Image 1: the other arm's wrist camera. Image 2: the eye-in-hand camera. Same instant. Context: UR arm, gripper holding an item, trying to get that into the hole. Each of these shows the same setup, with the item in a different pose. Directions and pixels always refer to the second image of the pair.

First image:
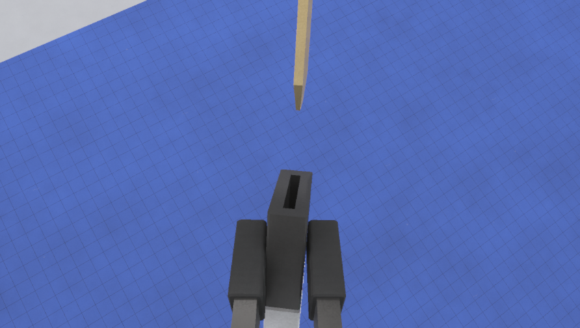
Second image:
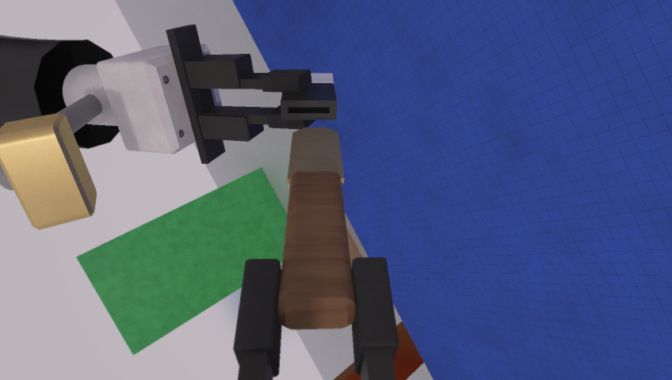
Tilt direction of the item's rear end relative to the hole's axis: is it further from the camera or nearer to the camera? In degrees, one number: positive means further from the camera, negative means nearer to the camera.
0
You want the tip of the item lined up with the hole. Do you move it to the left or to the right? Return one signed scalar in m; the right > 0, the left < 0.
-0.004
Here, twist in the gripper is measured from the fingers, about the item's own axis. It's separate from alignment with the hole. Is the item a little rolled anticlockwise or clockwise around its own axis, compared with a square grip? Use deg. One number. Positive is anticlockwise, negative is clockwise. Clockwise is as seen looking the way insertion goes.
0

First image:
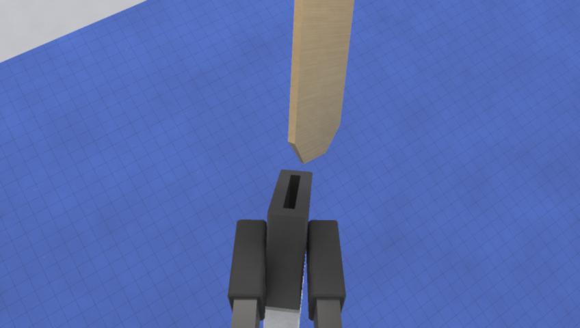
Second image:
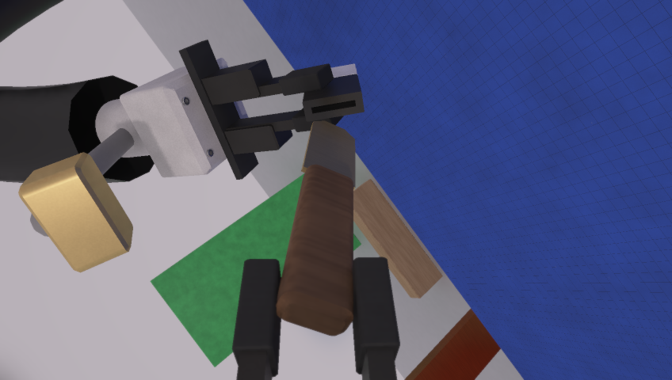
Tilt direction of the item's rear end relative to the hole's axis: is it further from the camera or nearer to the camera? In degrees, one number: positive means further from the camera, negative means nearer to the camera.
0
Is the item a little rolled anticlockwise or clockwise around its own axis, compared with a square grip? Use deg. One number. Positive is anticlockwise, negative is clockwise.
-23
